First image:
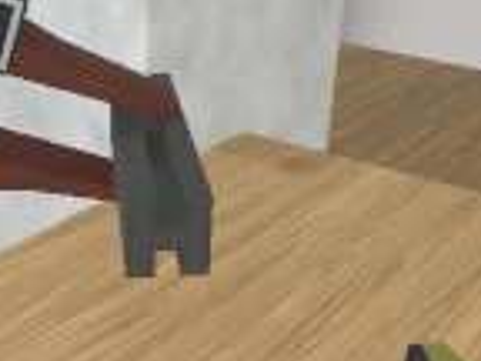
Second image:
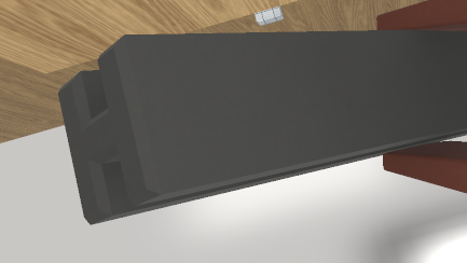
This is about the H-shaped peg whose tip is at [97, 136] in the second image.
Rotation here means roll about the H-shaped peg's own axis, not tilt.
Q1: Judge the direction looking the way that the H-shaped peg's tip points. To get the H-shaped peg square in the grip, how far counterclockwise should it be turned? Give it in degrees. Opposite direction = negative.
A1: +18
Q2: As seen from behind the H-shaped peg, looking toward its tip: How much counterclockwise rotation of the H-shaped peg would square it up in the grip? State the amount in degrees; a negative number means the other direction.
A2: +18
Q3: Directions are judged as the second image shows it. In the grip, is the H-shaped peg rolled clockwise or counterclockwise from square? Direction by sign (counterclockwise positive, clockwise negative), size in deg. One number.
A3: +18
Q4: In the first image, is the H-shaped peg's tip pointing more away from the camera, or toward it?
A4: toward
